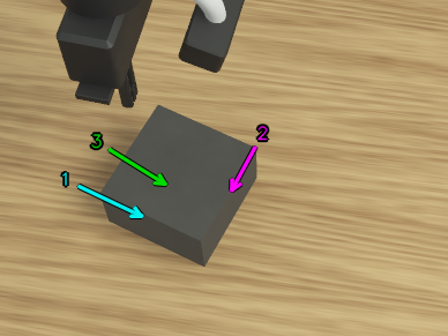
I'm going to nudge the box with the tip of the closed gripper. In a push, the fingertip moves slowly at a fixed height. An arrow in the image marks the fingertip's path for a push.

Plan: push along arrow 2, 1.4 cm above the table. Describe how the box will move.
It slides, and turns clockwise by about 20° (seen from above).
